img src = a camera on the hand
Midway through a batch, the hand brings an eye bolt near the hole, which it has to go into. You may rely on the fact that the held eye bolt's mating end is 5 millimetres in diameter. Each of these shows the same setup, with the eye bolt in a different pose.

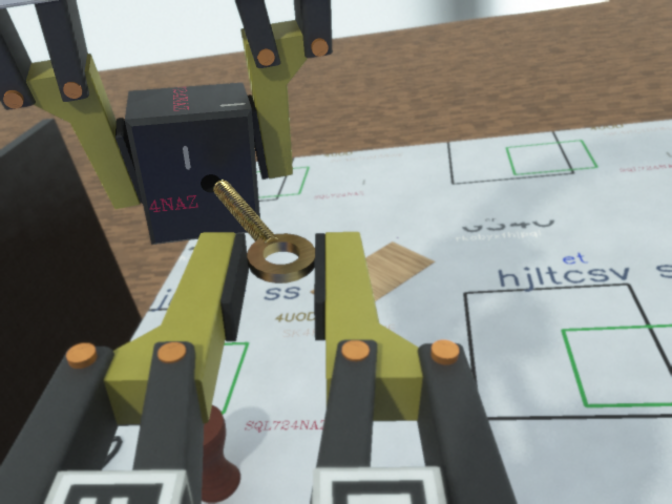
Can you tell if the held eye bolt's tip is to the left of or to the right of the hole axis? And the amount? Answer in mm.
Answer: right, 3 mm
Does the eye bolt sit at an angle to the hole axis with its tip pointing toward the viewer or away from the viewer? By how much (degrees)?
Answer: toward, 2.0 degrees
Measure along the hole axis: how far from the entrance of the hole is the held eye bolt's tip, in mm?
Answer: 9 mm

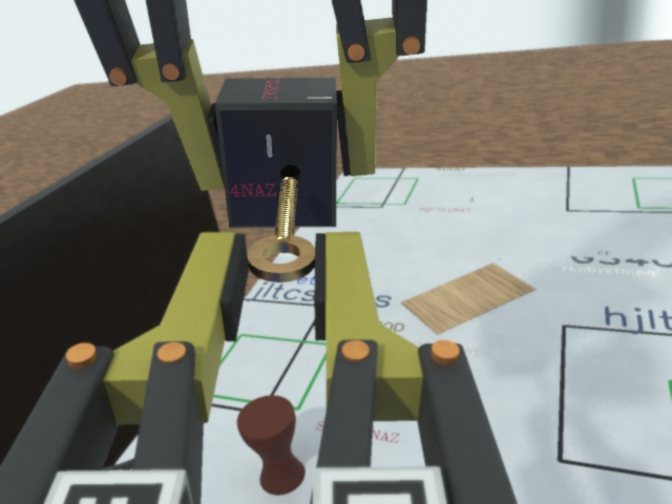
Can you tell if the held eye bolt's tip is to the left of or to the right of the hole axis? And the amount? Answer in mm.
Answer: 0 mm
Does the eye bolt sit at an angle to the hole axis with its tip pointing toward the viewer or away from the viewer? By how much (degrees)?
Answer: 0.0 degrees
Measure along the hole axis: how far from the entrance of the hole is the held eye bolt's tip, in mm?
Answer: 7 mm

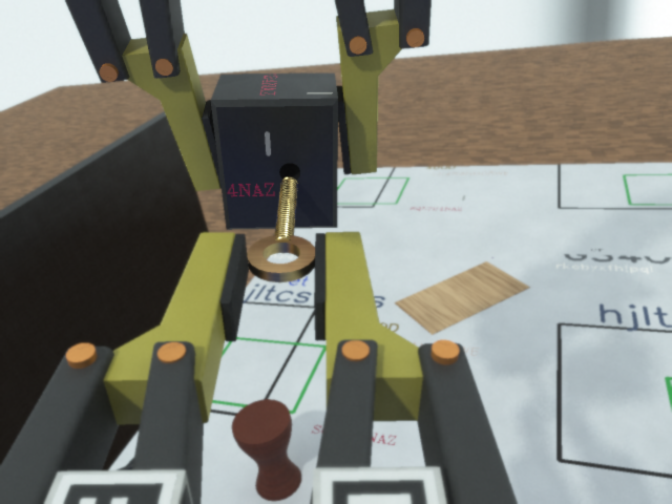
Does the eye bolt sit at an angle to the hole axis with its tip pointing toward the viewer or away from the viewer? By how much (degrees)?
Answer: toward, 0.2 degrees
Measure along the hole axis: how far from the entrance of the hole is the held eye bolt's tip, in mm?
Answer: 1 mm
